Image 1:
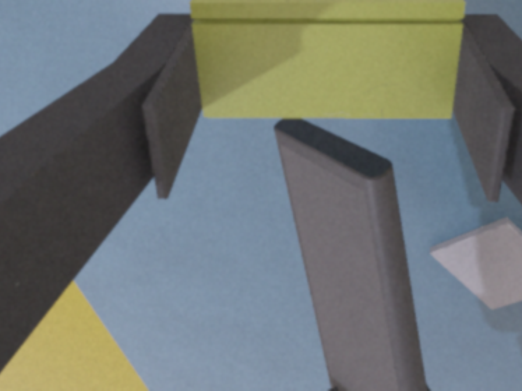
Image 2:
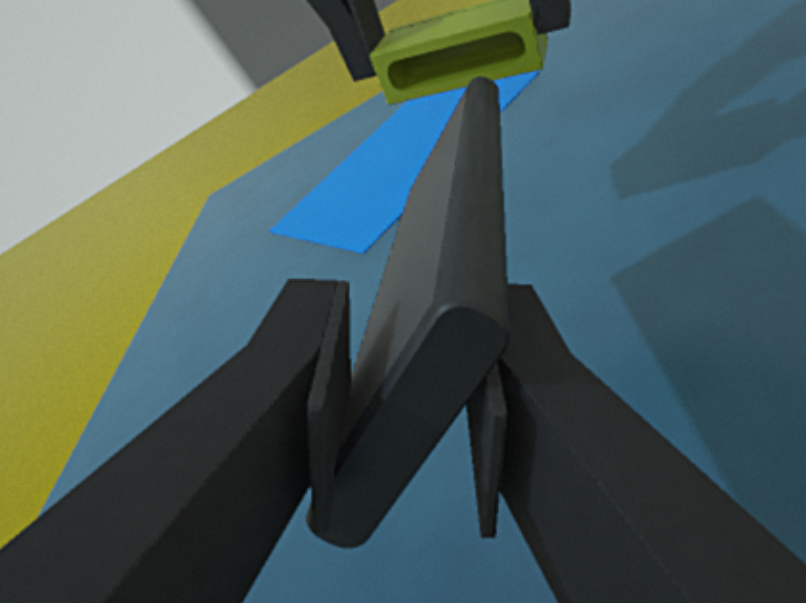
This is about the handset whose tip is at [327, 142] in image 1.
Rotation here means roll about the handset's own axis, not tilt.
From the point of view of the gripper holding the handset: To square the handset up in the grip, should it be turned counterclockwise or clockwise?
counterclockwise
